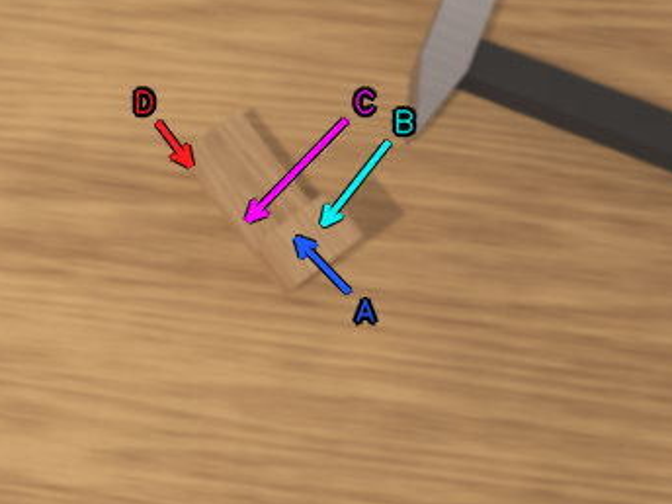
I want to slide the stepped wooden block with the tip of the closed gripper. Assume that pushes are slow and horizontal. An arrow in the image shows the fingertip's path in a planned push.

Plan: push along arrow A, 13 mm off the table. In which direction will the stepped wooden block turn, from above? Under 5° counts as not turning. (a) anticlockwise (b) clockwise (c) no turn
c
